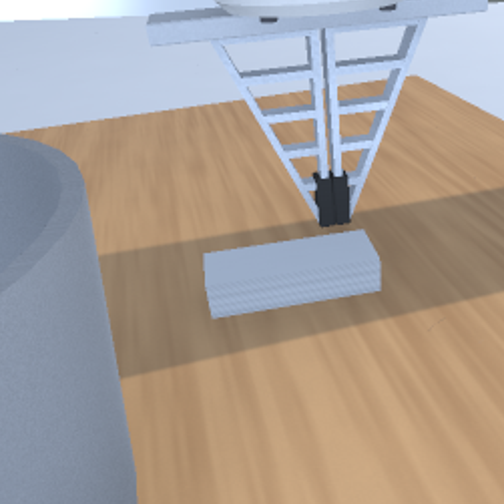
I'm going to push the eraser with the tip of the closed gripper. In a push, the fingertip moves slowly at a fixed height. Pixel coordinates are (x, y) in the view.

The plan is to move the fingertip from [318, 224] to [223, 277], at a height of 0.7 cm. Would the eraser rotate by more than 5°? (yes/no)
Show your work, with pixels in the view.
In the view, it goes mostly left.
The center of mass is at [291, 271]. Projected to the push's height, it's at [290, 267].
The push's line passes above the center of mass.
Pushing left, above the center of mass, turns it counterclockwise.
Answer: yes
